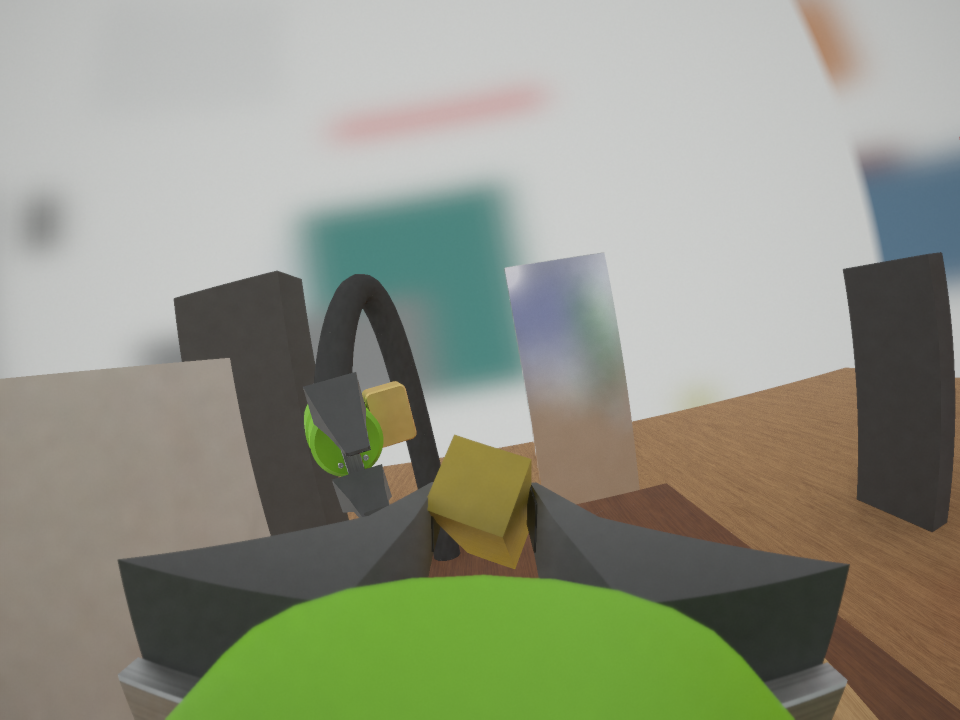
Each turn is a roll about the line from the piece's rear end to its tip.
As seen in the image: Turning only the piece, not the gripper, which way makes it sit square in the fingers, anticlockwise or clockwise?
Anticlockwise

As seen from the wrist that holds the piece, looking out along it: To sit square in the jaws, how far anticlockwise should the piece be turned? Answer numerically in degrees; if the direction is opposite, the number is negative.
20

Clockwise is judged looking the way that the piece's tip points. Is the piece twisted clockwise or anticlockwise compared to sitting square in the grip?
Clockwise

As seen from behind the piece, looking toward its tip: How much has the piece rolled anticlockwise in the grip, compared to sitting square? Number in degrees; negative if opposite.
-20
